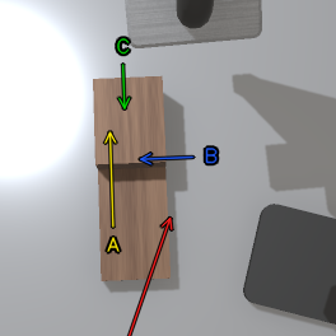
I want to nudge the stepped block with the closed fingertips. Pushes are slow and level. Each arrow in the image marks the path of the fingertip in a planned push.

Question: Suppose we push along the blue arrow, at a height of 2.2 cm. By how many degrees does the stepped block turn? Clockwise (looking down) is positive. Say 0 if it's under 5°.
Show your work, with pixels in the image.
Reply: The push goes from (193, 157) to (140, 159).
In the image, it goes mostly left.
The center of mass is at (131, 160).
The push's line passes through the center of mass.
Pushing left, through the center of mass, slides it with almost no turn.
Answer: 0
